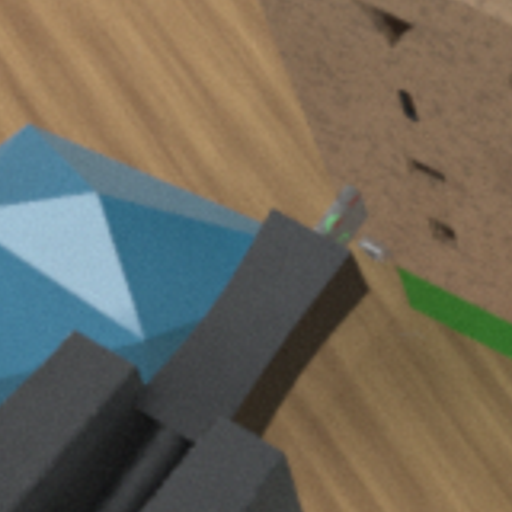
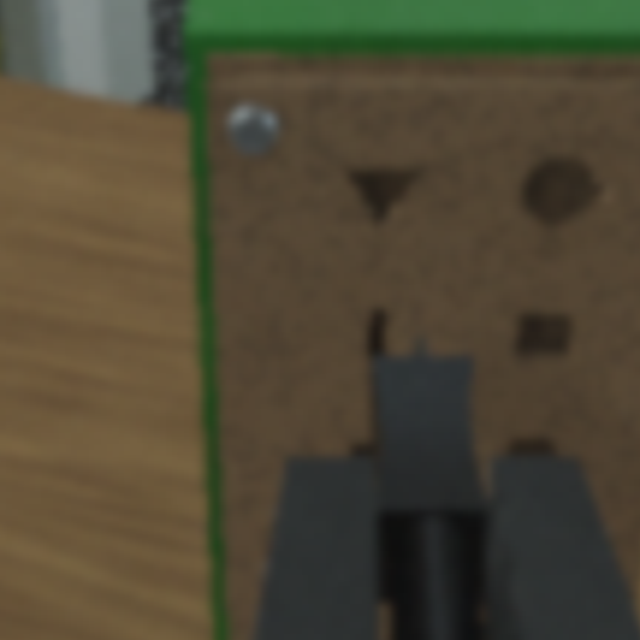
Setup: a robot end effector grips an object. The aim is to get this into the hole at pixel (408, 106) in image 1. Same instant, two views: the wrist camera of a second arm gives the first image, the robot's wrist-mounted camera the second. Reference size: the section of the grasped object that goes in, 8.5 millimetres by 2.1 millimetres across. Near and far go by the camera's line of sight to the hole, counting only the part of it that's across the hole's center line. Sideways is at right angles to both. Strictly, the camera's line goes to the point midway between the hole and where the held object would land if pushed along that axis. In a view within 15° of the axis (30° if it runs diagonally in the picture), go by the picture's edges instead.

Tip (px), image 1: x=358, y=199
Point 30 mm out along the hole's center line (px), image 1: x=287, y=286
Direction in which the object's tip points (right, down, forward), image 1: [0.50, -0.79, 0.35]
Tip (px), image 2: x=419, y=363
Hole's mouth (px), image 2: x=377, y=336
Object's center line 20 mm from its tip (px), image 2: x=425, y=461
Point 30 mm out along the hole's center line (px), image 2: x=389, y=468
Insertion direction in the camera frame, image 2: [-0.04, -0.61, 0.79]
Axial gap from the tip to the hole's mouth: 17.4 mm
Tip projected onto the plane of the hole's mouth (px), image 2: x=410, y=292
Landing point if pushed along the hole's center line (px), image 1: x=428, y=94

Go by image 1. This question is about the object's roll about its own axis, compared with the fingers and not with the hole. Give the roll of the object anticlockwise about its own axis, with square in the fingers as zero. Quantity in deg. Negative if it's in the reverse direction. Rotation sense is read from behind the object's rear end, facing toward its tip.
0

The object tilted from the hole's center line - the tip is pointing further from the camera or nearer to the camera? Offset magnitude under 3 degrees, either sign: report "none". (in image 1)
none

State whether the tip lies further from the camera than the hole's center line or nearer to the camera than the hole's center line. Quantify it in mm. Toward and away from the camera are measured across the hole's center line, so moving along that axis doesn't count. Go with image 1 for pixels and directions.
7.8 mm nearer

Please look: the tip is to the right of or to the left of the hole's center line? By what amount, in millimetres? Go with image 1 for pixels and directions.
1.3 mm right

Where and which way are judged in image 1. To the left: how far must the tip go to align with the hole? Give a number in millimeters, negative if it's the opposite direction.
1.3

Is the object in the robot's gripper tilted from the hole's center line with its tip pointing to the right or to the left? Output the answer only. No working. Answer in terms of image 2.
Right

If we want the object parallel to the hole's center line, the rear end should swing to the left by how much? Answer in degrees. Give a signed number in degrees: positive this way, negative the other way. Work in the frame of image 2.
-2
